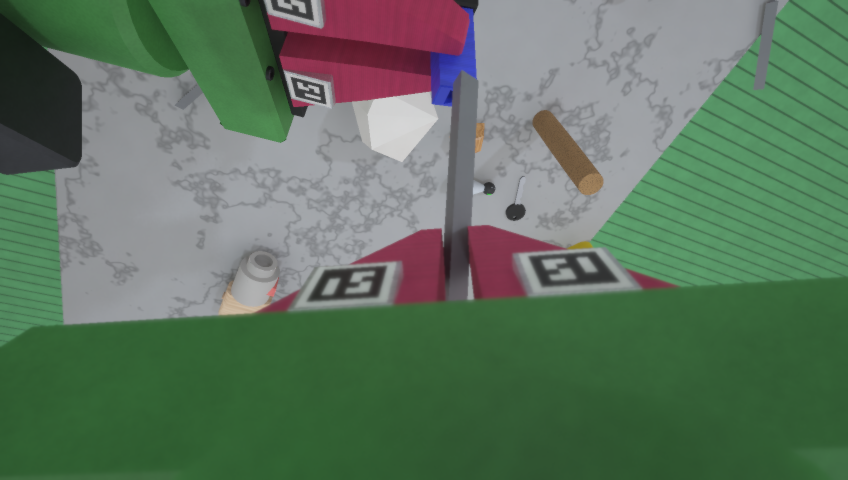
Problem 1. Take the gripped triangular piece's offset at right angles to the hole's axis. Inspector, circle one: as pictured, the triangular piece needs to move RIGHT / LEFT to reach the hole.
Left
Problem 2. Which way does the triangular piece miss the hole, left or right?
right
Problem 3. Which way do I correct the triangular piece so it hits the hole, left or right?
left
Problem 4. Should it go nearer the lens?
No
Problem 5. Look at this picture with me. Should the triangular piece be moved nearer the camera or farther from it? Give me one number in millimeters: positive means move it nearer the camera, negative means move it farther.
-12.0 mm
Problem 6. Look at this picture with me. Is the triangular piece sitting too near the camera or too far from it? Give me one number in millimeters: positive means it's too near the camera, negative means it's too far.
+12.0 mm
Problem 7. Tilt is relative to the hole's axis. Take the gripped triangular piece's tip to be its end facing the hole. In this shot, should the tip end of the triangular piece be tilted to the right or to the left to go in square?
It should be tilted to the left.
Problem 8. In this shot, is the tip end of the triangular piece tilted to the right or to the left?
It's tilted to the right.
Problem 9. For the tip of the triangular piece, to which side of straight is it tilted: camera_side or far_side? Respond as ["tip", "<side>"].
["tip", "camera_side"]
